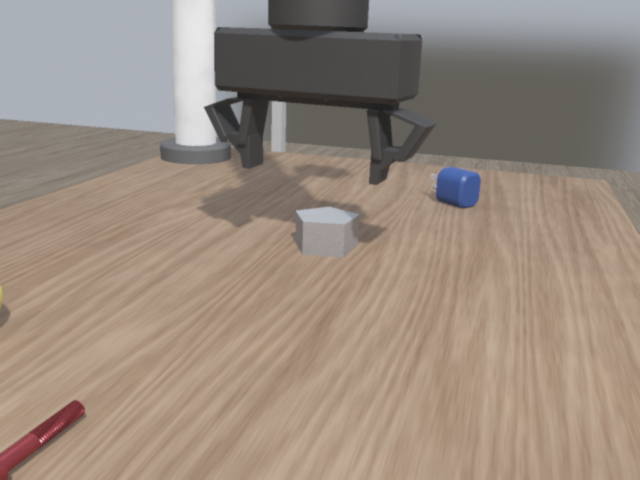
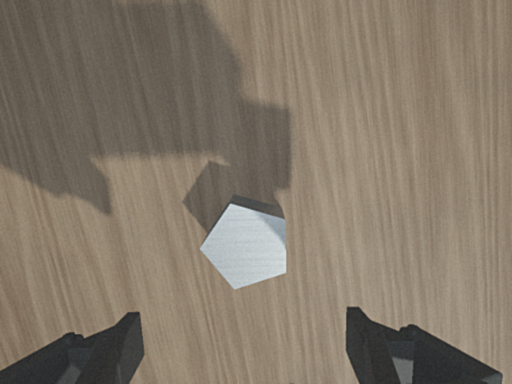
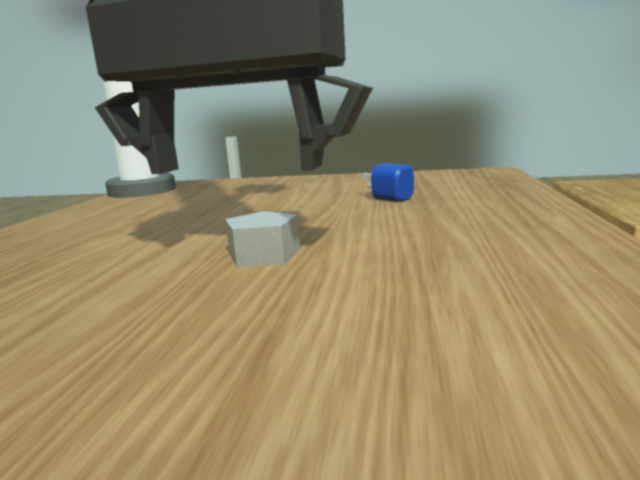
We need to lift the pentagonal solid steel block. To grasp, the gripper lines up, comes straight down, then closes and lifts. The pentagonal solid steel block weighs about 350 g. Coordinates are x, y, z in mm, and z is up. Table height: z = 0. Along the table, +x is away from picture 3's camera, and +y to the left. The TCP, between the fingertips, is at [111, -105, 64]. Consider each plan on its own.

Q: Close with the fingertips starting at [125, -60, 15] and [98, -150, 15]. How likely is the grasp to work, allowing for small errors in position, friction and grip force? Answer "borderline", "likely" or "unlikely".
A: borderline

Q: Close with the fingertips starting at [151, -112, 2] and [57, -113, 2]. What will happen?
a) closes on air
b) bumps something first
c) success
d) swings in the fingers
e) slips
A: b

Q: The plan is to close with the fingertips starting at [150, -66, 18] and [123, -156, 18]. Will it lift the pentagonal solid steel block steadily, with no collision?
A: Yes.

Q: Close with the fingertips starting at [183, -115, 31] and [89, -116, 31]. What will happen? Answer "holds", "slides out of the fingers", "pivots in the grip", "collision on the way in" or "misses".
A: misses

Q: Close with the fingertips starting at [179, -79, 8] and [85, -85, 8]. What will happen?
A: It slips out as the fingers close.

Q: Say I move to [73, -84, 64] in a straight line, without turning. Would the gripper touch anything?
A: No

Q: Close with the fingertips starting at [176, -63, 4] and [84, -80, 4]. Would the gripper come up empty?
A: Yes

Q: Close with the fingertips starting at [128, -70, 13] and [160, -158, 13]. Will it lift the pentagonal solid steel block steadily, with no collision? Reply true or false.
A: true

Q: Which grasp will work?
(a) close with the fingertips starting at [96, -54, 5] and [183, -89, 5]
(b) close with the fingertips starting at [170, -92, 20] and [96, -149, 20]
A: (b)

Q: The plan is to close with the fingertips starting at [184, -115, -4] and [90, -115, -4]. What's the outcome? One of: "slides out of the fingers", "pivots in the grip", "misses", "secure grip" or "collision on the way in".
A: collision on the way in
